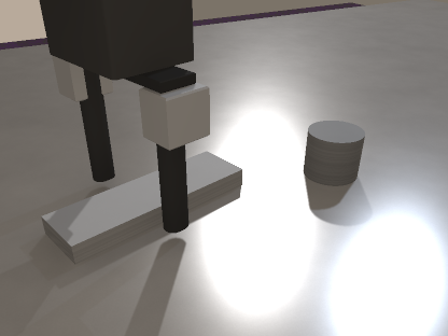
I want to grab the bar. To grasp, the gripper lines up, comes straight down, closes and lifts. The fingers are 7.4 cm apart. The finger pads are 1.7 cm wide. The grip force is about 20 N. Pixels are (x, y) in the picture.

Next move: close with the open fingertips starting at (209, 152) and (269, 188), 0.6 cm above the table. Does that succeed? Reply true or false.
false
